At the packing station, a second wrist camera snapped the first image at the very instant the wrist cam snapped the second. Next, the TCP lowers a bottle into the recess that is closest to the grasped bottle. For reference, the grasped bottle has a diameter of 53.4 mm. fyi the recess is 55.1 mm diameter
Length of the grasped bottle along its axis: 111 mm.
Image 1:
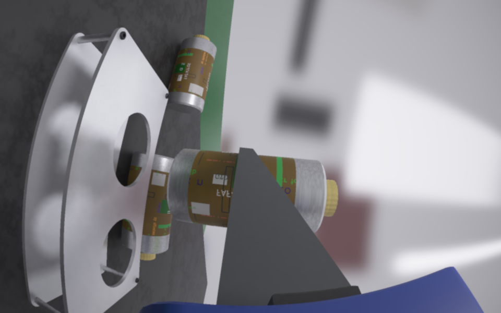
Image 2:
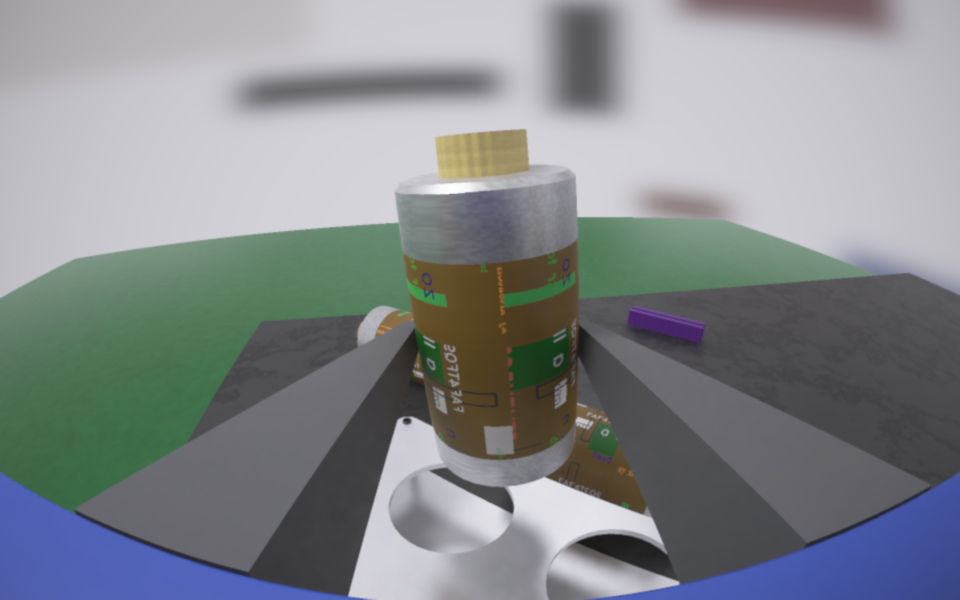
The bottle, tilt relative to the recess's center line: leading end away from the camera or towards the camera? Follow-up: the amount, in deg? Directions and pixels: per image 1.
Away, 4°

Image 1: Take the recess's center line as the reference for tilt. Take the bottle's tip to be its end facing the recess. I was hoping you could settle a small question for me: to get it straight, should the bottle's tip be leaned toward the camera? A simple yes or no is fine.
Yes

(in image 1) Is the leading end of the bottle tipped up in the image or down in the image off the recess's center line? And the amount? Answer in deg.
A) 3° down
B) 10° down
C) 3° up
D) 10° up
A

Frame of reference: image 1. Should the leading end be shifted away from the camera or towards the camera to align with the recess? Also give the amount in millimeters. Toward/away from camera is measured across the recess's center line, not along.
Towards, 13 mm

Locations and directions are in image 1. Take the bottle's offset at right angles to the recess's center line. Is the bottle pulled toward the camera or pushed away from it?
pushed
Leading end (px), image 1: x=180, y=184
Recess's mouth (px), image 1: x=134, y=150
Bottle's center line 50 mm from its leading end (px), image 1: x=247, y=192
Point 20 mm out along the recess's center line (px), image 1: x=158, y=154
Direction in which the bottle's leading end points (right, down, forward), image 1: [-0.99, -0.09, 0.05]
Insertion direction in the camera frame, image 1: [-0.99, -0.16, -0.01]
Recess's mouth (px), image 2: x=451, y=503
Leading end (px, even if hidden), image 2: x=505, y=440
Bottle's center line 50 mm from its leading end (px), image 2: x=497, y=324
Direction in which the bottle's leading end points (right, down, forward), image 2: [0.09, 0.92, 0.38]
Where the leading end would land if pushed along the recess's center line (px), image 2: x=502, y=502
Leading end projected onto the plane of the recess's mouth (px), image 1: x=138, y=175

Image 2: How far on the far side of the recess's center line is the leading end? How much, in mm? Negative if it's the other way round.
1
